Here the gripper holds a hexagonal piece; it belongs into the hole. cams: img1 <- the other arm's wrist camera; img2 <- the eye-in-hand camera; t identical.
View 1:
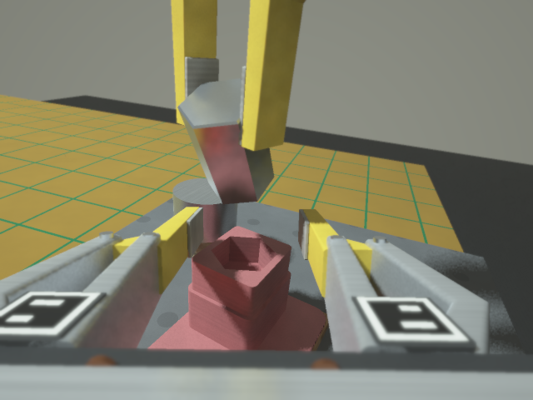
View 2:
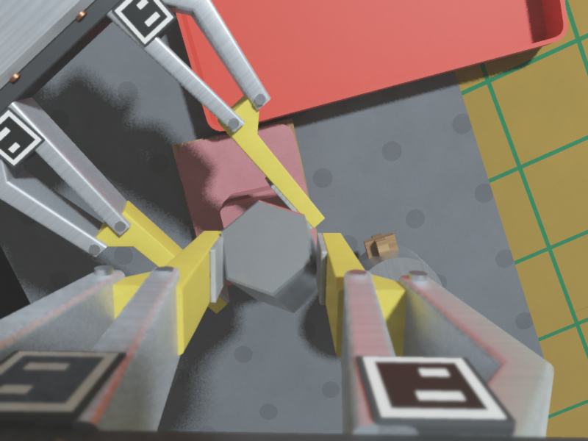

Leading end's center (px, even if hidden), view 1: (241, 181)
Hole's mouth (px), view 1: (244, 252)
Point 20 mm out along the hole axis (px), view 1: (246, 220)
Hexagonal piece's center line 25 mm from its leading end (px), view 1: (231, 147)
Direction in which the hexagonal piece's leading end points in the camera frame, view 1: [0.13, 0.61, 0.78]
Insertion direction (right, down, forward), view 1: [-0.09, 0.90, 0.43]
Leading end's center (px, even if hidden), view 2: (287, 274)
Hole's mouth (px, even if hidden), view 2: (265, 240)
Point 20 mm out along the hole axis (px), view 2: (262, 250)
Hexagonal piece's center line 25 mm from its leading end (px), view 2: (278, 262)
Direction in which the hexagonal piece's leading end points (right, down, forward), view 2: [0.14, 0.31, 0.94]
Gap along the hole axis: 36.4 mm
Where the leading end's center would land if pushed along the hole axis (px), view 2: (288, 254)
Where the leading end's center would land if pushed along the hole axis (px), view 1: (238, 238)
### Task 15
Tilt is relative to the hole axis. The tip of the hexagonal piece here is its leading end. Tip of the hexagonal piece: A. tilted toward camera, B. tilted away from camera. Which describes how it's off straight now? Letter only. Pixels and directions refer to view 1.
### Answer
B
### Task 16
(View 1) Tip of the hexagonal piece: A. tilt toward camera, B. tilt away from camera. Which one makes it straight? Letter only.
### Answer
A
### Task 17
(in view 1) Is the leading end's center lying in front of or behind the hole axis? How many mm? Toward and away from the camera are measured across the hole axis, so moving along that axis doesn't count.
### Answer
13.8 mm behind
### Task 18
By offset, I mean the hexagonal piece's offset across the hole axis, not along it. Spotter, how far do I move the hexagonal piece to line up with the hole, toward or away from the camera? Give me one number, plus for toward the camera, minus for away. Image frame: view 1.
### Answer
+13.8 mm
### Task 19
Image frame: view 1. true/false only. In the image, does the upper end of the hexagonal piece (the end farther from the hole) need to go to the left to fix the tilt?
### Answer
false
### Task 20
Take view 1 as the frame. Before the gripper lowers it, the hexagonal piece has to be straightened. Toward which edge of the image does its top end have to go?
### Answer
Right
